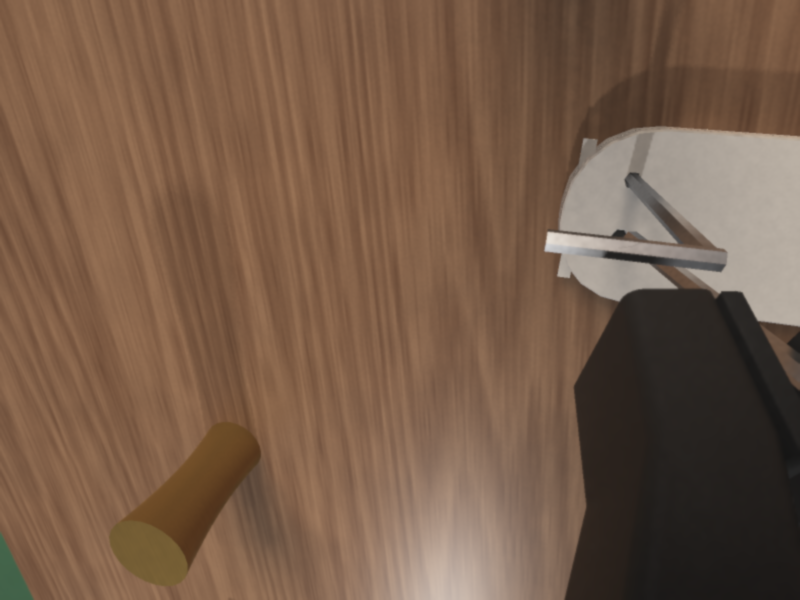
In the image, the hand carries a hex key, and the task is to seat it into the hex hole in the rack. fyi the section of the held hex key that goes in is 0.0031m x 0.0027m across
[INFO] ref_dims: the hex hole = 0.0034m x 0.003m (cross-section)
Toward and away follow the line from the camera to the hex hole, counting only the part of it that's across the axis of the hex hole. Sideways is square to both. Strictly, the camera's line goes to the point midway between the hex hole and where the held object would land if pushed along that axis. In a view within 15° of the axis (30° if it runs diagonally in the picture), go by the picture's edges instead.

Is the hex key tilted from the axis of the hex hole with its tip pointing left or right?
left
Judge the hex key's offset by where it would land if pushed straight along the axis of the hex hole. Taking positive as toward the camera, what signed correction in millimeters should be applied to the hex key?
-4.8 mm
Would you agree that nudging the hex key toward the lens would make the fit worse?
Yes
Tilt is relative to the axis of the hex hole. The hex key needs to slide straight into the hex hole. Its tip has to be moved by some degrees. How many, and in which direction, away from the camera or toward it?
9 degrees, away from the camera.
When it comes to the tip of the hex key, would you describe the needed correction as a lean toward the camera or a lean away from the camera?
Away
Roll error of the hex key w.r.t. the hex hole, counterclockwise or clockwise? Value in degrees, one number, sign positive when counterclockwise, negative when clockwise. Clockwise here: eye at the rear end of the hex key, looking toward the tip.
3
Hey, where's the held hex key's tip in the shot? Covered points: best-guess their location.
(630, 237)
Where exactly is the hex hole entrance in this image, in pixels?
(619, 236)
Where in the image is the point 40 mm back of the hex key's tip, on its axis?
(759, 339)
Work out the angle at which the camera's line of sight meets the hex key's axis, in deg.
30°
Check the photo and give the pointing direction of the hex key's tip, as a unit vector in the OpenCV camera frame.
[0.00, -0.43, 0.90]
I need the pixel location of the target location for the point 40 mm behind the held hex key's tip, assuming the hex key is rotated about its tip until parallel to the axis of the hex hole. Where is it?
(685, 326)
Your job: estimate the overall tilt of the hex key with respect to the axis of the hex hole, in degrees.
13°
